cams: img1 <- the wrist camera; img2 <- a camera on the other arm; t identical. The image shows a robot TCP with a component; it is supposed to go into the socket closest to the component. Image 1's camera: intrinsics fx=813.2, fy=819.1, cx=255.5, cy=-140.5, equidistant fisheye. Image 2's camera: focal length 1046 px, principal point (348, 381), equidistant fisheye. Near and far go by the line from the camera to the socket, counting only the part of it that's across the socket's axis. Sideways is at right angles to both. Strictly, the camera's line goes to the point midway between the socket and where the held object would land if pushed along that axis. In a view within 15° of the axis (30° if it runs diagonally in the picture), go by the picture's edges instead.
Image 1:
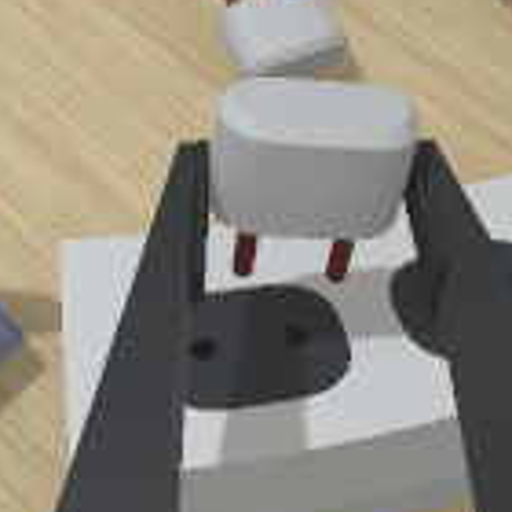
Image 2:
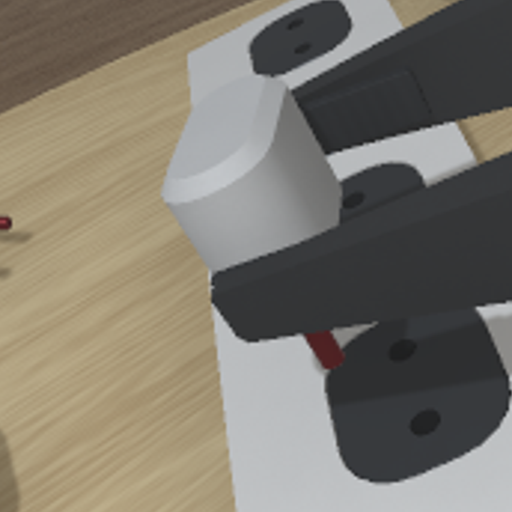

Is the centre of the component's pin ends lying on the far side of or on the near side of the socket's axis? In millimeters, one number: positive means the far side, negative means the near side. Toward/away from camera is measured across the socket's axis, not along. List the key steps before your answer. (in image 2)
Image 2: tip at (338, 327), socket at (413, 384)
Image 1: tip at (288, 274), socket at (250, 343)
Let g be the gap along the axis, d the offset away from image 2's camera, and s the offset to the right in image 2
s ≈ -5.9 mm
In image 2 it looks 15.4 mm out along the axis: 0.73 g + 0.69 d + 0.02 s = 15.4
In image 1 it looks 7.6 mm across the axis (right is positive): 0.92 d + 0.38 s = 7.6
Solving: g = 11.1 mm, d = 10.7 mm
So: 10.7
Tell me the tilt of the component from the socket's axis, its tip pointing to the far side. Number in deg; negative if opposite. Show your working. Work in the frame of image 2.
If it were straight, the component would be seen about 51° from end-on
It's seen about 57° from end-on
Its rear end leans 57 - 51 = 6° to the far side, so its tip points to the near side
So: -6
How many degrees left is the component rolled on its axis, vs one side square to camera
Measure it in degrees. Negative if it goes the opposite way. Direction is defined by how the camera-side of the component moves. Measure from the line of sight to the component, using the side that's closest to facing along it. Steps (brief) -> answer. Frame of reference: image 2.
Across its tip, its midline runs from (327, 330) to (349, 323)
Square to the camera, that would run from (328, 333) to (348, 321)
So it's rolled about 22° left
So: 22
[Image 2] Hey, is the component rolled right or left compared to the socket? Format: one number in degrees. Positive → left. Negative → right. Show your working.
Across its tip, its midline runs from (327, 330) to (349, 323)
Matched to the socket, that would run from (327, 332) to (348, 322)
So it's rolled about 12° left
So: 12
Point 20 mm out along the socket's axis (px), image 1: (250, 280)
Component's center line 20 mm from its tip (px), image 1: (303, 203)
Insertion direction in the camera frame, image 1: [-0.01, 0.95, 0.32]
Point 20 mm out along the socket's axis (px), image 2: (367, 307)
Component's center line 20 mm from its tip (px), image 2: (286, 240)
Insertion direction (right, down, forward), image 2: [0.41, 0.63, 0.66]
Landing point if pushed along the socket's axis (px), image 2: (363, 367)
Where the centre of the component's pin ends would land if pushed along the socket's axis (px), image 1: (286, 309)
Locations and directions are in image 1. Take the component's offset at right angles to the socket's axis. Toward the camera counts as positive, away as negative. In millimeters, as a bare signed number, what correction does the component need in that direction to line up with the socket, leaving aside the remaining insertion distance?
9.8
